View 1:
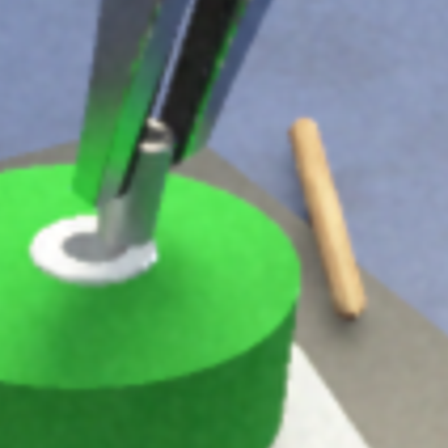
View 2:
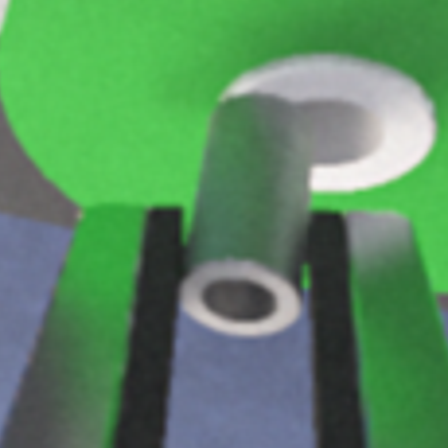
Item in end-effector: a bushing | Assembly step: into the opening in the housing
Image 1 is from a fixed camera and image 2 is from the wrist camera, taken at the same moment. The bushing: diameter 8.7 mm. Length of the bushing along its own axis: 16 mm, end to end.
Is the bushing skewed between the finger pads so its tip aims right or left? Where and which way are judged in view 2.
Right
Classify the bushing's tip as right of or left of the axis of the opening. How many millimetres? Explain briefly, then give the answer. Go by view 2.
Tip at [261, 130], opening at [325, 134]
Gap along the axis ≈ 0.7 mm
Pushed straight in, it lands at [262, 122]
Its miss has a component of 63.1 px left
Scale that way ≈ 12.33 px/mm
Offset = 63.1 / 12.33 = 5.1 mm
Final answer: 5.1 mm left
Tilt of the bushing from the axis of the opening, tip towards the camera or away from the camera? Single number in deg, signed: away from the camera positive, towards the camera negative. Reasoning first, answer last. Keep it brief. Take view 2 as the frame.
Tip at [261, 130]
10 mm back along its center line: [248, 233]
If it were straight, that would be at [255, 244]
The difference has a component of 8.8 px towards the camera
At about 6.73 px/mm, that's 8.8 / 6.73 = 1.3 mm
Its tail end leans asin(1.3 / 10) = 7° that way, so its tip points away from the camera
Final answer: 7
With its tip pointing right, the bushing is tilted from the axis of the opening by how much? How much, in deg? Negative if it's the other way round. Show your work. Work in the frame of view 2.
Tip at [261, 130]
10 mm back along its center line: [248, 233]
If it were straight, that would be at [255, 244]
The difference has a component of 7.4 px left
At about 13.62 px/mm, that's 7.4 / 13.62 = 0.5 mm
Its tail end leans asin(0.5 / 10) = 3° that way, so its tip points right
Final answer: 3
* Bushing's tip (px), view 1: [124, 231]
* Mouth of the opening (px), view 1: [93, 246]
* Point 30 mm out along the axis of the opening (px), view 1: [102, 45]
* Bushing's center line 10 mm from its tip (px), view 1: [137, 169]
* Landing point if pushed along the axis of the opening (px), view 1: [124, 235]
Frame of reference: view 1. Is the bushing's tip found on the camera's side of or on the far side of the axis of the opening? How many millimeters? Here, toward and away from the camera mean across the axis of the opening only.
3.1 mm to the far side
